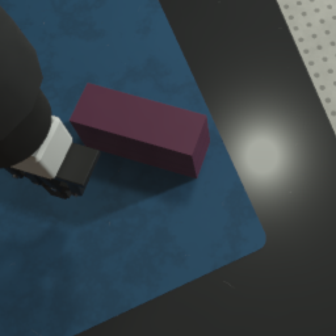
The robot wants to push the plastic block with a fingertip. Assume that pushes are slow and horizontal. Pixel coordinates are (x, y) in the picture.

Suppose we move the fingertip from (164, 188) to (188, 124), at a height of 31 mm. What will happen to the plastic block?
It slides, and turns counterclockwise by about 35° (seen from above).
